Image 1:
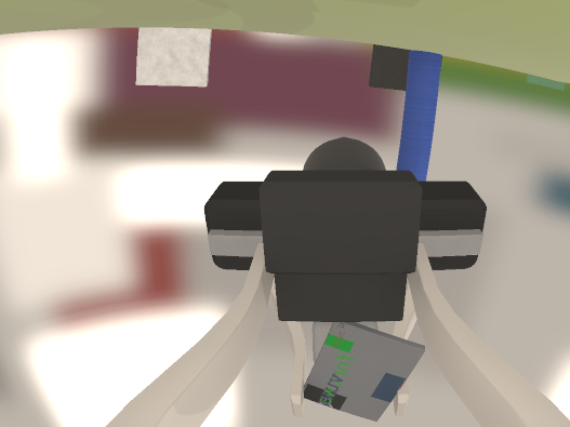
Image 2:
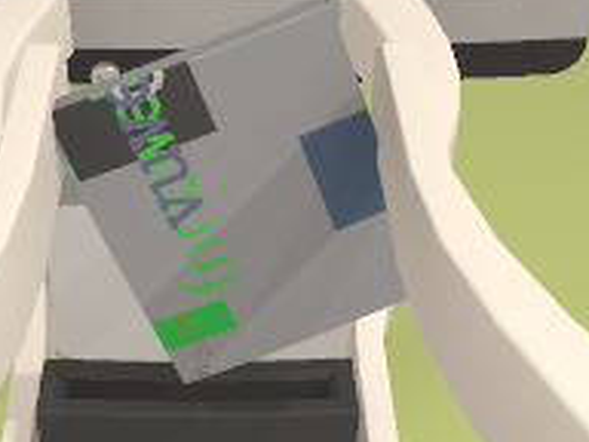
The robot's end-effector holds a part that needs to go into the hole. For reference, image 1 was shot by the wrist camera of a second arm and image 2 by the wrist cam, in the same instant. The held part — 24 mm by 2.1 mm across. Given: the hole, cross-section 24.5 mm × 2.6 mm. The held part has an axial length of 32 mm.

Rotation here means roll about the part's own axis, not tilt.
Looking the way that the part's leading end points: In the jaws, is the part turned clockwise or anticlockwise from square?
anticlockwise

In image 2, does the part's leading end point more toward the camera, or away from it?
away
